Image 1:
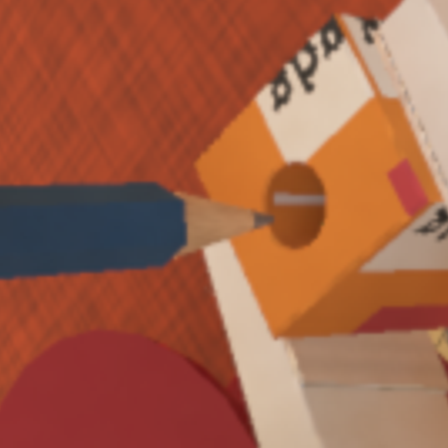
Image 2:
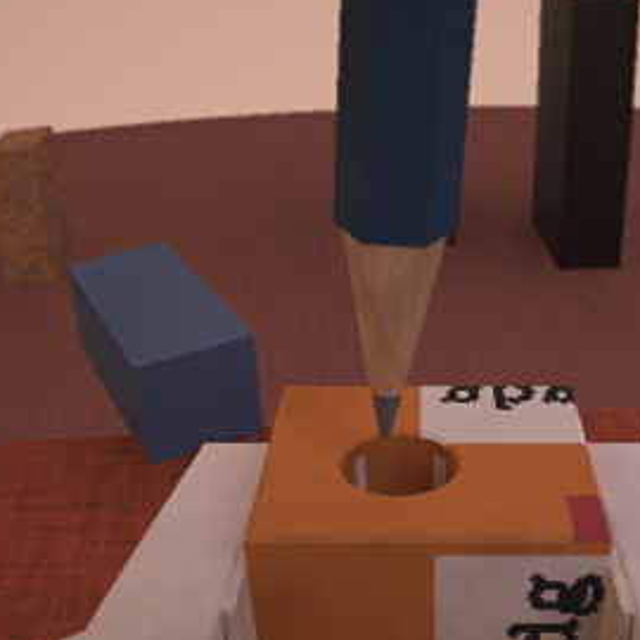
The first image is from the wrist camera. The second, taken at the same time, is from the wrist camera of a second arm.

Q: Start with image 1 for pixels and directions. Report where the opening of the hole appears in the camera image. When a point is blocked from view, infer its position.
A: [292, 205]
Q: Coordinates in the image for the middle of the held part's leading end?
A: [271, 219]
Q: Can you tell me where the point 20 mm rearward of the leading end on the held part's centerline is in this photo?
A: [112, 227]
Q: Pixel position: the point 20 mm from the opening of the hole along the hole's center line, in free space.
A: [121, 203]
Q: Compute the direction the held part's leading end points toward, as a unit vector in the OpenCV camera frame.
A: [0.69, -0.09, 0.72]
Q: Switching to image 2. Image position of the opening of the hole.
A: [399, 460]
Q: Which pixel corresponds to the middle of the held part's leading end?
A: [384, 435]
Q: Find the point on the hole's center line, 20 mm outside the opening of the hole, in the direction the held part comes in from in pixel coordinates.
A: [394, 162]
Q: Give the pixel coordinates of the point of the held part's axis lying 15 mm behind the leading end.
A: [395, 217]
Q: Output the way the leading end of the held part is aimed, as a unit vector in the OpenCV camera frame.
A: [-0.07, 0.80, 0.60]
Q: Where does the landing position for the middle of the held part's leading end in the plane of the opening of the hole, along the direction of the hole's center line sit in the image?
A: [385, 468]
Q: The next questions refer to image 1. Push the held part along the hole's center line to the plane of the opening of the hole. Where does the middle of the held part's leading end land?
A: [291, 219]
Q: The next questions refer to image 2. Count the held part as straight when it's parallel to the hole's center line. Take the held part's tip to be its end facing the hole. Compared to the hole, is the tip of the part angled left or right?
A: Left.
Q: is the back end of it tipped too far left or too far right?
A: right
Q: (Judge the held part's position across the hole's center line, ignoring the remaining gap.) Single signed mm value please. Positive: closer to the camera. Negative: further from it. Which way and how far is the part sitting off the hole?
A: 1
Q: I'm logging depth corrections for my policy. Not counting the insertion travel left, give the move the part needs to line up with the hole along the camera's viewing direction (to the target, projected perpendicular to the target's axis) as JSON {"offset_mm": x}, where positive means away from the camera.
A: {"offset_mm": 1}
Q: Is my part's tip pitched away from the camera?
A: Yes.
